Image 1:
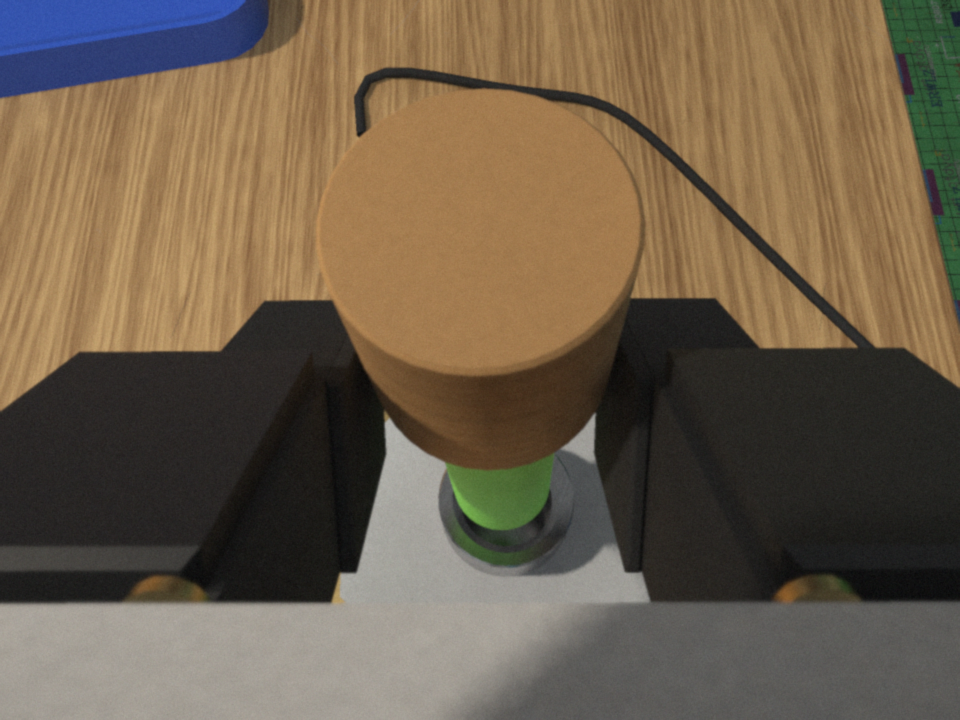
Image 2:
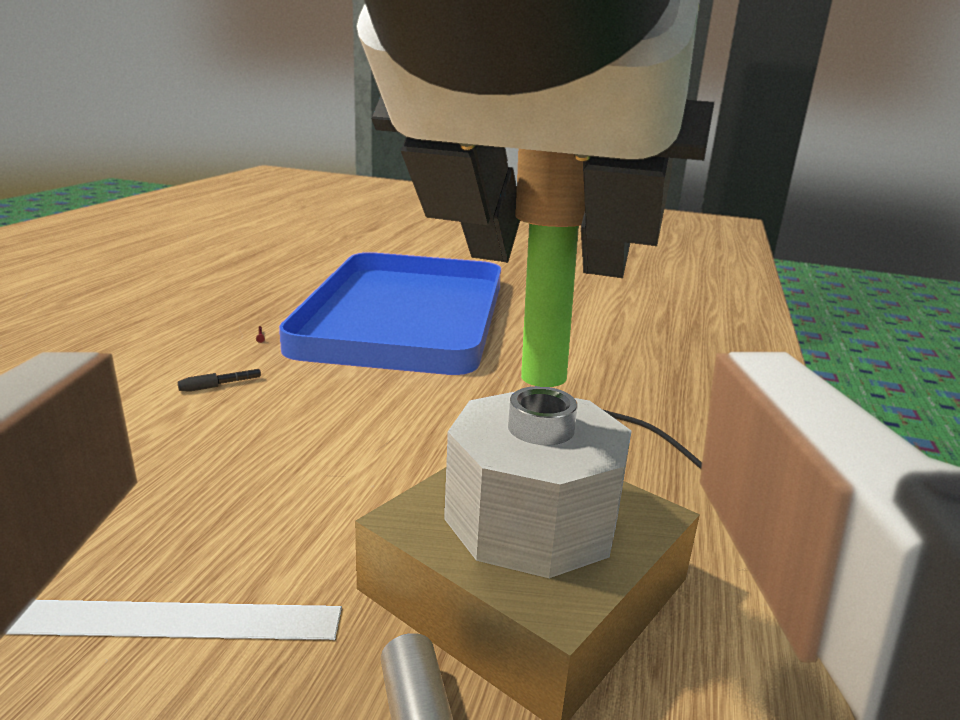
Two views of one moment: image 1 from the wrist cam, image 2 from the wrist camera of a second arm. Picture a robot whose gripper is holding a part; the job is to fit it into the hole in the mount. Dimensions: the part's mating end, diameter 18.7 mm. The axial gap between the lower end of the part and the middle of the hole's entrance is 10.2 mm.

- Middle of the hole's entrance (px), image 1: (506, 498)
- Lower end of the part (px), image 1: (501, 482)
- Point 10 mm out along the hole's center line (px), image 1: (507, 486)
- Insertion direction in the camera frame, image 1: [0.01, 0.37, 0.93]
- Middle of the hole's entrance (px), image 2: (543, 400)
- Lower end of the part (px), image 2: (543, 377)
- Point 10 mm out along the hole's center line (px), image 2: (546, 379)
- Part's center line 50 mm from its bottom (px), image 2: (551, 258)
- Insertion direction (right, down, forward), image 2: [-0.05, 0.91, 0.41]
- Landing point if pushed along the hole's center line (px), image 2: (541, 399)
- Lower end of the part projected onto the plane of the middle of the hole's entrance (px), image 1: (501, 493)

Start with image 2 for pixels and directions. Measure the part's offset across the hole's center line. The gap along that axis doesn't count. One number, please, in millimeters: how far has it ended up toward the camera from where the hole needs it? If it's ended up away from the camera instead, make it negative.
-1.1 mm

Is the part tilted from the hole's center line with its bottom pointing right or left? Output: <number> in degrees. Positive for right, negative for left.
2

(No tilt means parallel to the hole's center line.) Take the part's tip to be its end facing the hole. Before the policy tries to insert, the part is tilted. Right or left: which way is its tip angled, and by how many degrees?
Right, 2 degrees

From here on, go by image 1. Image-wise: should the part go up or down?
Down

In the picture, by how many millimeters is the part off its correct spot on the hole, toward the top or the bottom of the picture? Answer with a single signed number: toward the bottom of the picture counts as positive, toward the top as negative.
-0.9 mm
